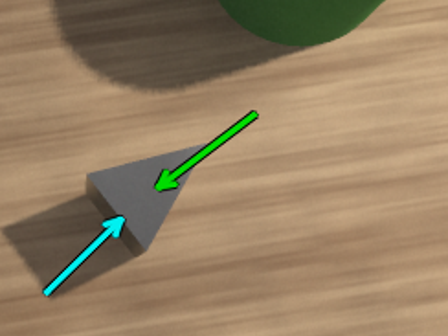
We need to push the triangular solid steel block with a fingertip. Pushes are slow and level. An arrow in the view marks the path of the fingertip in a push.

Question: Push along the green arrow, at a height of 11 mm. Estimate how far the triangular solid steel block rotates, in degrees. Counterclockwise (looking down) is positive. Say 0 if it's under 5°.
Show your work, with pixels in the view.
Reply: The push goes from (254, 114) to (158, 187).
In the view, it goes mostly left.
The center of mass is at (141, 198). Projected to the push's height, it's at (138, 201).
The push's line passes through the center of mass.
Pushing left, through the center of mass, slides it with almost no turn.
Answer: 0
